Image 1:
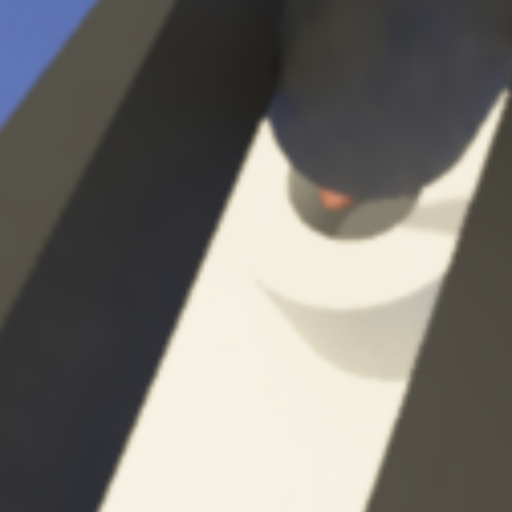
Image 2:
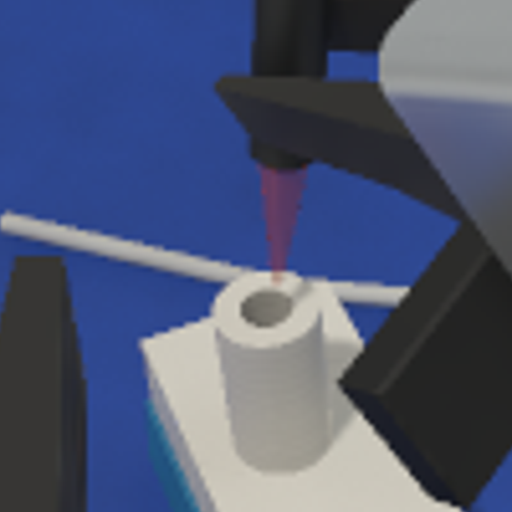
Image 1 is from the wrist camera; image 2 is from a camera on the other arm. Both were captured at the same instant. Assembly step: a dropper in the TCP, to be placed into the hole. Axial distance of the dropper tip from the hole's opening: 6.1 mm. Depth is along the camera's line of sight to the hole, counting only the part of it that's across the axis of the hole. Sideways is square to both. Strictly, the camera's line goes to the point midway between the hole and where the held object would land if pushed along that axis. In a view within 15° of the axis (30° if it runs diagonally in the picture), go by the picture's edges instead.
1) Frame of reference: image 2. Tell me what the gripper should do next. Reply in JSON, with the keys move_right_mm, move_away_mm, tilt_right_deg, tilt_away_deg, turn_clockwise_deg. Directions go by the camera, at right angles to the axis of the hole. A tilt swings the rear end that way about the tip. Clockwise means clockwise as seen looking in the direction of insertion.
{"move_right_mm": -1.8, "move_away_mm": 1.8, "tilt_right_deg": -8, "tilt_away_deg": -8, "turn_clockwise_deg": 0}
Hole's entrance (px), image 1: (356, 178)
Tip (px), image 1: (336, 196)
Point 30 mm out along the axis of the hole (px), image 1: (274, 8)
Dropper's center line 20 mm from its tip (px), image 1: (376, 100)
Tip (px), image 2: (277, 282)
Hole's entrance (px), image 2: (266, 308)
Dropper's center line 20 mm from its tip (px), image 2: (284, 151)
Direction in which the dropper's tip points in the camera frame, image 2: [-0.09, 0.83, 0.55]
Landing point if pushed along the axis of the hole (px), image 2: (281, 315)
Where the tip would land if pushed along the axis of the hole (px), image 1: (349, 222)

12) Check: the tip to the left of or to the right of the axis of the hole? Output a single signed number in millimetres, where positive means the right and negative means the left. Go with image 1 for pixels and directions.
-1.3

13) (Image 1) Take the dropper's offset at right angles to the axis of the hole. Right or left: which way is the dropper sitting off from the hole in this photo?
left

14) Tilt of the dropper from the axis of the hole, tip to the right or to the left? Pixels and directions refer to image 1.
Left

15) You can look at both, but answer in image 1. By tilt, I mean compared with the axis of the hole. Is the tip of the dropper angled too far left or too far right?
Too far left
